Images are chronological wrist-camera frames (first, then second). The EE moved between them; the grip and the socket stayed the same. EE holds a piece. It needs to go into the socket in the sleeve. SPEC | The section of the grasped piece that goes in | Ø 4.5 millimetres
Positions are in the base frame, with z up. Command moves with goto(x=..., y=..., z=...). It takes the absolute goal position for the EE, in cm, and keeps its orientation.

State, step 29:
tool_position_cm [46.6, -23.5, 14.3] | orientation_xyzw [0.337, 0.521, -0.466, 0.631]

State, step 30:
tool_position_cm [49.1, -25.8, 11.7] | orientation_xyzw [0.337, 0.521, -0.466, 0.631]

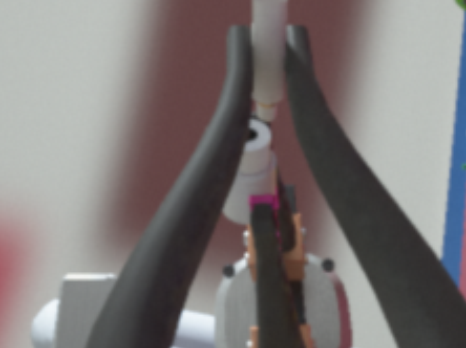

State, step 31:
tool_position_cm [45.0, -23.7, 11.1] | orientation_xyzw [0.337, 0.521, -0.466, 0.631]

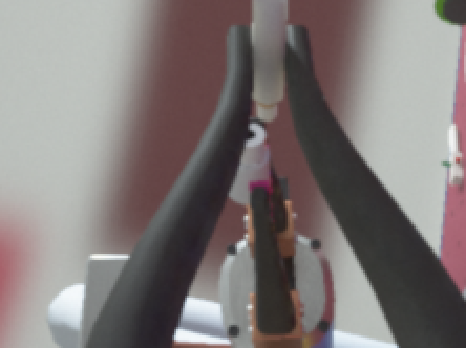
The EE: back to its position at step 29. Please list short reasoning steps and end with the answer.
Now at [45.0, -23.7, 11.1]
Move by [1.6, 0.2, 3.2]
x: 45.0 + 1.6 = 46.6
y: -23.7 + 0.2 = -23.5
z: 11.1 + 3.2 = 14.3
Answer: goto(x=46.6, y=-23.5, z=14.3)
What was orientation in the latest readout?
[0.337, 0.521, -0.466, 0.631]
